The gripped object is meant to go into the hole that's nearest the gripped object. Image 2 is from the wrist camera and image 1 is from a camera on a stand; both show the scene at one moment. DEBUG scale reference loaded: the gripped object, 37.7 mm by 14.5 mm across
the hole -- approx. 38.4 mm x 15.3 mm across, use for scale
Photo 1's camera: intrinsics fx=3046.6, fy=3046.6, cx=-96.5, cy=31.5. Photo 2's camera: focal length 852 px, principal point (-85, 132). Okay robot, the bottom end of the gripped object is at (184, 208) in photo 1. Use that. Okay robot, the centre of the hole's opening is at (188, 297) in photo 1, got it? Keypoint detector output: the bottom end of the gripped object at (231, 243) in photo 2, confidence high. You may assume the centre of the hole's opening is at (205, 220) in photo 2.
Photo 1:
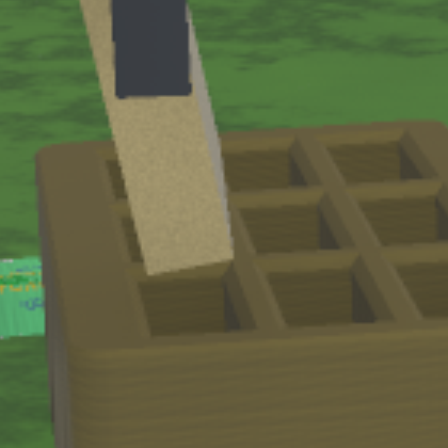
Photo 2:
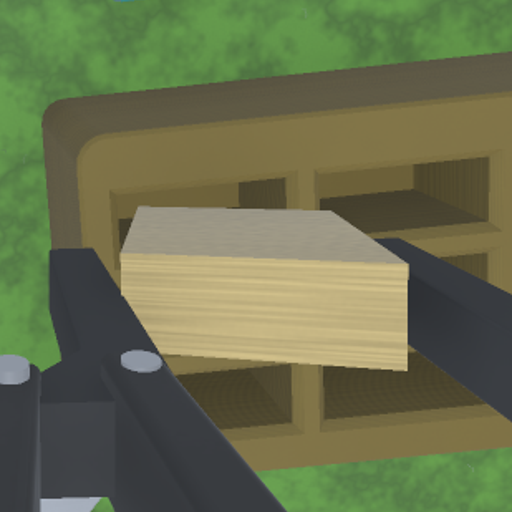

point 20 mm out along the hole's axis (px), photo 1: (182, 185)
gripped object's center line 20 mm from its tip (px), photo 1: (161, 108)
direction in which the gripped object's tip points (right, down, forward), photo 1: [0.24, 0.86, 0.45]
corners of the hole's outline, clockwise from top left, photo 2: (118, 197), (289, 179), (291, 244), (122, 261)
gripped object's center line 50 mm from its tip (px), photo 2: (251, 294)
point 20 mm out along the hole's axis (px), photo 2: (237, 248)
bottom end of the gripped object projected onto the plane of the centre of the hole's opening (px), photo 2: (206, 221)
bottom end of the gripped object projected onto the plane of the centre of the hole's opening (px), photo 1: (189, 297)

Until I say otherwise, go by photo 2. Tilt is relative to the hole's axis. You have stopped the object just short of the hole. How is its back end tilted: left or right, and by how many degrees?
Left, 16.9°

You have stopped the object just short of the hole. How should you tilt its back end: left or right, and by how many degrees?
Right, 16.9°

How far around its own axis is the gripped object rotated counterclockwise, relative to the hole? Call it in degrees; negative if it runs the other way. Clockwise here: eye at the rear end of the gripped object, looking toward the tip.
-4.1

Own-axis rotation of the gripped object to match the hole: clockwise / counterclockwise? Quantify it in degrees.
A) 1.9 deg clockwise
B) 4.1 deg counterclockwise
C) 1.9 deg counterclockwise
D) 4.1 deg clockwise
B

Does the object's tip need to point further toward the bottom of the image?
No
